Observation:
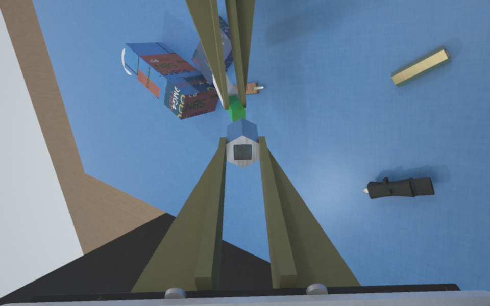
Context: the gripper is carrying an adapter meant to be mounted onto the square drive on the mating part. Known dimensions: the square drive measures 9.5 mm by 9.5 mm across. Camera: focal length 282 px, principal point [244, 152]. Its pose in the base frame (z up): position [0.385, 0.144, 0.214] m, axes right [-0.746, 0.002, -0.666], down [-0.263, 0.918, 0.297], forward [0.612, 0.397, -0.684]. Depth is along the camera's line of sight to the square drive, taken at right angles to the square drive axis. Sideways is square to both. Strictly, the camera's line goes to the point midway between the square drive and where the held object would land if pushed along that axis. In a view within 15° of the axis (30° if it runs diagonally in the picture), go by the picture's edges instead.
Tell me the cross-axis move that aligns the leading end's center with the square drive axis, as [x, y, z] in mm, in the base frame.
[-1.9, 1.1, -2.8]

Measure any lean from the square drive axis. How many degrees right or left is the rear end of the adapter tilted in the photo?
10° left.

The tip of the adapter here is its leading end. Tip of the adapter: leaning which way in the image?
Right

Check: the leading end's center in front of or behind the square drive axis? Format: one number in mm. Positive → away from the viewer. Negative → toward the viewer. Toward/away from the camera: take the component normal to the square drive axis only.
-2

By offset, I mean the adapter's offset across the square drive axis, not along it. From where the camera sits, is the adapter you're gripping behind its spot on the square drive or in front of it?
In front

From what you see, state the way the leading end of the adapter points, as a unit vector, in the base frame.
[0.67, -0.13, -0.73]
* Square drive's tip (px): [238, 116]
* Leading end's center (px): [242, 132]
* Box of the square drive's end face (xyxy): [232, 109, 245, 123]
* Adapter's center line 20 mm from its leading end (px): [242, 149]
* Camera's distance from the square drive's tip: 20.0 cm
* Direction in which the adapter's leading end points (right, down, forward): [-0.02, -0.51, 0.86]
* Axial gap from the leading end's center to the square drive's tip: 28 mm
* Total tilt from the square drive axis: 11 degrees
